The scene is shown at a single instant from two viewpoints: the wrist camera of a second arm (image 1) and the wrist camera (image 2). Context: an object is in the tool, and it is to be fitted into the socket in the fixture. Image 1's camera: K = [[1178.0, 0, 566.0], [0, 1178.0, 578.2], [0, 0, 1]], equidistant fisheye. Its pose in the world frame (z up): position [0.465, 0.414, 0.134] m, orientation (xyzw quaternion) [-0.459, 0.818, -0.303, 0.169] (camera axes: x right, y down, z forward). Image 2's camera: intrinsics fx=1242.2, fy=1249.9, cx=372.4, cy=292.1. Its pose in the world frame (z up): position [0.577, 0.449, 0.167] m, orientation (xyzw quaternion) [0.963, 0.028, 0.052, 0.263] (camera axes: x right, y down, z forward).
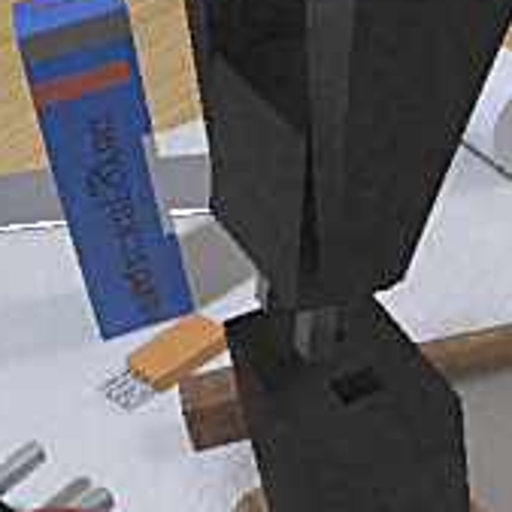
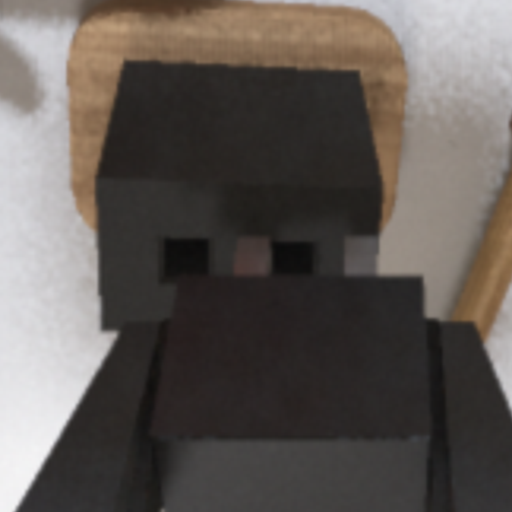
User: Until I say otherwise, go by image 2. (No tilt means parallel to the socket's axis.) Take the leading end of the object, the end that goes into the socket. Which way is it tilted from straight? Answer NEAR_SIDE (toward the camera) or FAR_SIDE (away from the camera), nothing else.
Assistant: NEAR_SIDE
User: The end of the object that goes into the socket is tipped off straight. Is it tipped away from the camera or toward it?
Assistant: toward
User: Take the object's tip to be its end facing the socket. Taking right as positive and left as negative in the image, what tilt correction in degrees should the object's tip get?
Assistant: -5°
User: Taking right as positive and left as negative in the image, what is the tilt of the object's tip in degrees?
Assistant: 5°
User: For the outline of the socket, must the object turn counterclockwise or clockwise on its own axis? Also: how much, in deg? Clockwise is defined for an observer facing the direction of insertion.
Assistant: 5° clockwise
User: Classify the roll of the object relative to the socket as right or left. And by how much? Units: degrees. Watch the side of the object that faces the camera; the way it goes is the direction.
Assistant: 5° left
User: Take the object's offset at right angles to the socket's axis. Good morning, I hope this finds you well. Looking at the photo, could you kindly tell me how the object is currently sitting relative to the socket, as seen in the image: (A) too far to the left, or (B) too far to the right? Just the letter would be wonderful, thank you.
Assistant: B
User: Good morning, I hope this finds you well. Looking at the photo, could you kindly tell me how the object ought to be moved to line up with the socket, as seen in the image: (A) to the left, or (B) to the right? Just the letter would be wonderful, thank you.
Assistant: A
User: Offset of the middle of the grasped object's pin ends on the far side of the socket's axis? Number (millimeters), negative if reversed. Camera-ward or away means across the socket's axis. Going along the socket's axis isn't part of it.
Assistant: -2
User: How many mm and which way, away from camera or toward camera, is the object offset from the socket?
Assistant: 2 mm toward the camera.
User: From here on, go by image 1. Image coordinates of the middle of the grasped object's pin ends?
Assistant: (292, 326)
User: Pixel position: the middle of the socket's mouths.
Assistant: (334, 357)
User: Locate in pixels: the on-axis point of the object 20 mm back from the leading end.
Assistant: (301, 192)
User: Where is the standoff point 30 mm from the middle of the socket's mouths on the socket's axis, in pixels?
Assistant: (301, 147)
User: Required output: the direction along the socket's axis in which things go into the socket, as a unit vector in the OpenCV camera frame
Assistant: [0.00, 0.65, 0.76]
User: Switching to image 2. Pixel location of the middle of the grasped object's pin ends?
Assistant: (308, 250)
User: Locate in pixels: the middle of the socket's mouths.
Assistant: (239, 262)
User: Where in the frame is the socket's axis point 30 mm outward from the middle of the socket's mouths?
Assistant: (237, 420)
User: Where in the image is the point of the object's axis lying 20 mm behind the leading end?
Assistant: (300, 375)
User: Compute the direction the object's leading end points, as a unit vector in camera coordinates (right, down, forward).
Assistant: [0.00, -0.65, 0.76]
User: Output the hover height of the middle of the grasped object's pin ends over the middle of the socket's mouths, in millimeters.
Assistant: 1
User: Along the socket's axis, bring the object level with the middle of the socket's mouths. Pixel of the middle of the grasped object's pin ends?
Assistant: (307, 245)
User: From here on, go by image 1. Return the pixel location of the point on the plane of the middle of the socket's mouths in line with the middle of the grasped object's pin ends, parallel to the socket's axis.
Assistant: (294, 333)
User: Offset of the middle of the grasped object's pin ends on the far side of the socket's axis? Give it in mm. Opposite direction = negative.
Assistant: +7
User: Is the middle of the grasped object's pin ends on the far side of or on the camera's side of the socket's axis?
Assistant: far side
